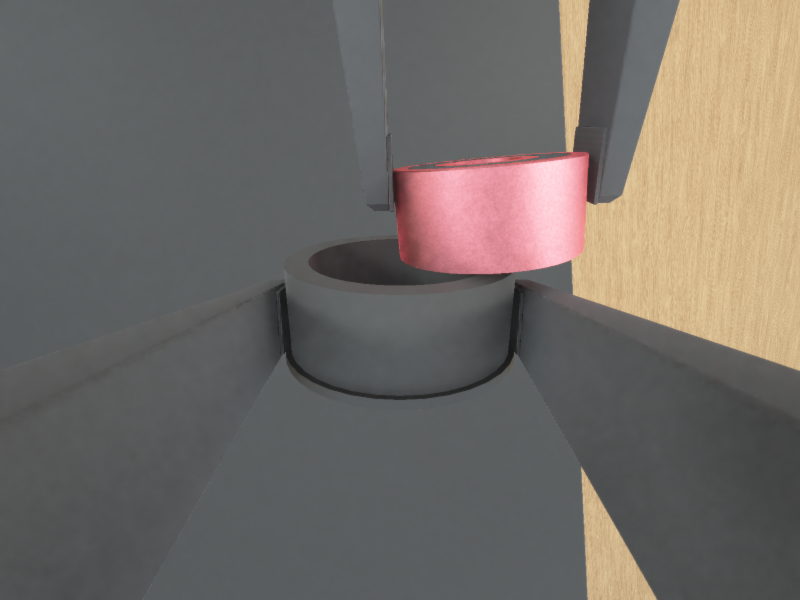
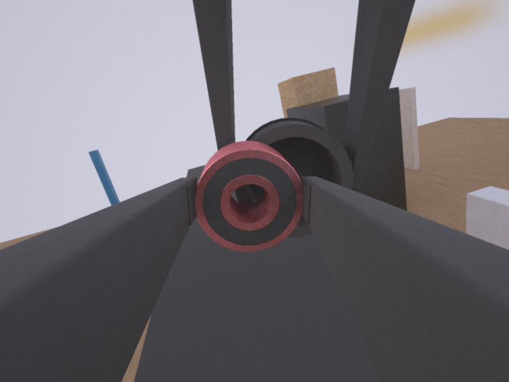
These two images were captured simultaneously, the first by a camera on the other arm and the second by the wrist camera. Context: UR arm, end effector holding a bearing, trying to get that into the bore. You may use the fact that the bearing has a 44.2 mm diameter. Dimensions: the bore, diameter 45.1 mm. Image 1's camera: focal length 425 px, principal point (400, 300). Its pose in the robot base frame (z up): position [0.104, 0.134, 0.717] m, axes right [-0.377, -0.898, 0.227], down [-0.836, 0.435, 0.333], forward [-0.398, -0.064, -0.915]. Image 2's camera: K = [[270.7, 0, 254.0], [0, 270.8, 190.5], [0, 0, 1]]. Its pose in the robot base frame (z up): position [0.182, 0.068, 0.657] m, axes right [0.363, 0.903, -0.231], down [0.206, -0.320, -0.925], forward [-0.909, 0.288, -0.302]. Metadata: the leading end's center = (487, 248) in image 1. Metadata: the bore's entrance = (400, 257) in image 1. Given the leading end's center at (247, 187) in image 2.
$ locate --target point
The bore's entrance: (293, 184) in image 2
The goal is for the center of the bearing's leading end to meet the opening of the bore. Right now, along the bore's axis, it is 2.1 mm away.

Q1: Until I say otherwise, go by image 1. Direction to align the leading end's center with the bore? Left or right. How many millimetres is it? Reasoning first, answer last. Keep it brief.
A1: Leading end at (487, 248), bore at (400, 257)
Gap along the axis ≈ 2.1 mm
Pushed straight in, it lands at (487, 256)
Its miss has a component of 87.2 px right
Scale that way ≈ 4.0 px/mm
Offset = 87.2 / 4.0 = 21.8 mm
=> left, 21.8 mm

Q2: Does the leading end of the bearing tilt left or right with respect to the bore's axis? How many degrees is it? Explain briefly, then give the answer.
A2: Leading end at (487, 248)
20 mm back along its center line: (485, 164)
If it were straight, that would be at (493, 164)
The difference has a component of 8.0 px left
At about 4.33 px/mm, that's 8.0 / 4.33 = 1.8 mm
Its tail end leans asin(1.8 / 20) = 5° that way, so its leading end points right
=> right, 5 deg

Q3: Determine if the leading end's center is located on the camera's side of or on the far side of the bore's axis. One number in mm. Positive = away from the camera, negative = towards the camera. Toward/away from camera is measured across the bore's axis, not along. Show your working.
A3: Image 1: leading end at (487, 248), bore at (400, 257)
Image 2: leading end at (247, 187), bore at (293, 184)
Let g be the gap along the axis, d the offset away from image 1's camera, and s the offset to the right in image 1
s ≈ 21.8 mm
In image 1 it looks 2.3 mm out along the axis: 0.97 g + 0.25 d - 0.03 s = 2.3
In image 2 it looks -7.0 mm out along the axis: 0.32 g + 0.82 d - 0.47 s = -7.0
Solving: g = 2.3 mm, d = 3.1 mm
=> 3.1
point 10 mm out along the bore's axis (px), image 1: (400, 217)
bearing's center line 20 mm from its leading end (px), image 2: (250, 203)
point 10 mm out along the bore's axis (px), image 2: (296, 191)
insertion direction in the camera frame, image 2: [0.01, -0.31, 0.95]
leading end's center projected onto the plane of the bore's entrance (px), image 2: (247, 186)

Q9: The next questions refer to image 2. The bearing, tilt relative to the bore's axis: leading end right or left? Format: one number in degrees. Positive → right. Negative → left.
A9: -5
